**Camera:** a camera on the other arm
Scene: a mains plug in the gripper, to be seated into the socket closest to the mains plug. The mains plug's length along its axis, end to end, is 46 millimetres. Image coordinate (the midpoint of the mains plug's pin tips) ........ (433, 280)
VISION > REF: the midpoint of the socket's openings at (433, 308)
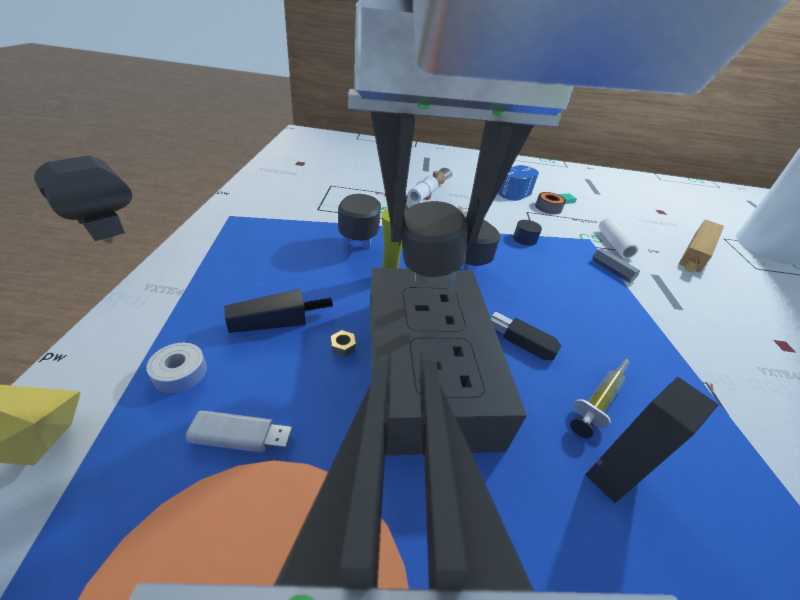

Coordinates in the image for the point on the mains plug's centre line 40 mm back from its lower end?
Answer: (433, 226)
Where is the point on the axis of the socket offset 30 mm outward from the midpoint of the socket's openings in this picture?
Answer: (440, 272)
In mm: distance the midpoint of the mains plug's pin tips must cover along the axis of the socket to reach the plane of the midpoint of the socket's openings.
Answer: 20.5 mm
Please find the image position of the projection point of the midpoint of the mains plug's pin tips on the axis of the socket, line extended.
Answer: (438, 284)
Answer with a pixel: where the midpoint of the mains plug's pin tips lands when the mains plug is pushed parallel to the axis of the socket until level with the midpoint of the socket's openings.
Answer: (428, 304)
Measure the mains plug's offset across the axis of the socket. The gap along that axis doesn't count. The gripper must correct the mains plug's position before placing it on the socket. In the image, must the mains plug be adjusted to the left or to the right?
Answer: To the right
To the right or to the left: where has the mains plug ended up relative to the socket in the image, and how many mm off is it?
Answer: To the left, 3.3 mm
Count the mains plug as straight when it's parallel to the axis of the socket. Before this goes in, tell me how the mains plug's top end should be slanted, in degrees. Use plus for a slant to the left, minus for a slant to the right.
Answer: -9.1°
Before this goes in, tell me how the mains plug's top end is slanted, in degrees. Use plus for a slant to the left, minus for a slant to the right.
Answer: +9.1°
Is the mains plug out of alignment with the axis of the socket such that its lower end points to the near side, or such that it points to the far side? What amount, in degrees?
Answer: Far side, 2.5°
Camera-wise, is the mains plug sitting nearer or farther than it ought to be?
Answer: farther
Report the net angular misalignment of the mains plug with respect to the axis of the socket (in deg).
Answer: 9.4°
